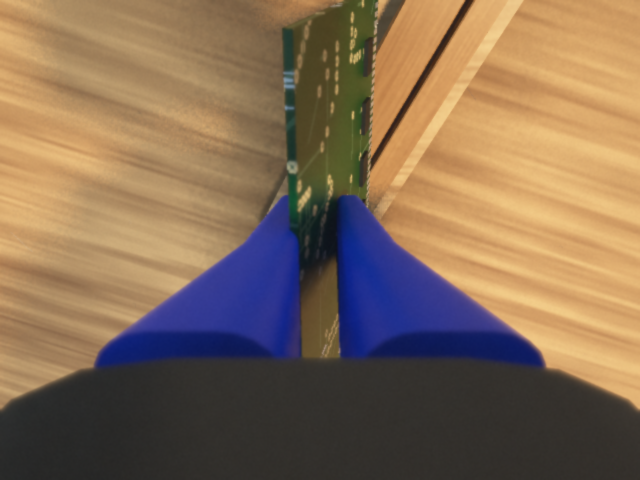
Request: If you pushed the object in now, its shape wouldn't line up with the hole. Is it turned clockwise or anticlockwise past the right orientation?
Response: It's turned anticlockwise past it.
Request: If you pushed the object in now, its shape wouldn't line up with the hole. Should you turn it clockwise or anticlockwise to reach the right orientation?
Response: Turn it clockwise.
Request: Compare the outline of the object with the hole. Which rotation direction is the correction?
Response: Clockwise
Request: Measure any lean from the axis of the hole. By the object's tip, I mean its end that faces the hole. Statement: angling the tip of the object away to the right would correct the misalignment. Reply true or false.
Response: false
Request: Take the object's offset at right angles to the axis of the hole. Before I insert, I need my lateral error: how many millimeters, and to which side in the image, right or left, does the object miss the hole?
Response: 5 mm, left
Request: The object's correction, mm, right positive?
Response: 5 mm
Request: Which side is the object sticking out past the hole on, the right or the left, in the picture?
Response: left
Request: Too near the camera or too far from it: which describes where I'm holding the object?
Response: Too far from it.
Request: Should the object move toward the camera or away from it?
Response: toward
